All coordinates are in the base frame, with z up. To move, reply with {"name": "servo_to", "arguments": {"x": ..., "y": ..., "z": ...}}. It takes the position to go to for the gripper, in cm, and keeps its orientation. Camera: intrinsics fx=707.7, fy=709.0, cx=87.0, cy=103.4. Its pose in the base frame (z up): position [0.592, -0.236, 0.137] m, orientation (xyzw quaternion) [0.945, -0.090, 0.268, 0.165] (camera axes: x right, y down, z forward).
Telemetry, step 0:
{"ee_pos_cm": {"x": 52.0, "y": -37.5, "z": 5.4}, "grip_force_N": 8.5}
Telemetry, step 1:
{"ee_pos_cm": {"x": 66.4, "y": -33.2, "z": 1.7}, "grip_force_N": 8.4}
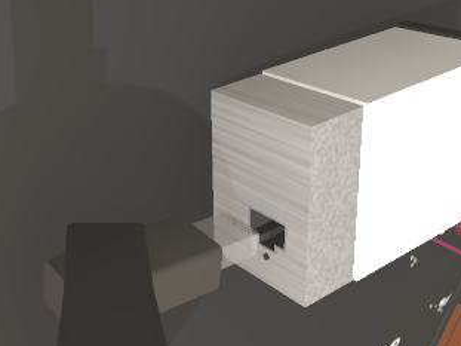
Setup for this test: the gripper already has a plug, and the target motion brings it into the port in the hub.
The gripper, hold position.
{"name": "servo_to", "arguments": {"x": 66.4, "y": -33.2, "z": 1.7}}
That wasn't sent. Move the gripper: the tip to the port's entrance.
{"name": "servo_to", "arguments": {"x": 67.2, "y": -33.3, "z": 1.8}}
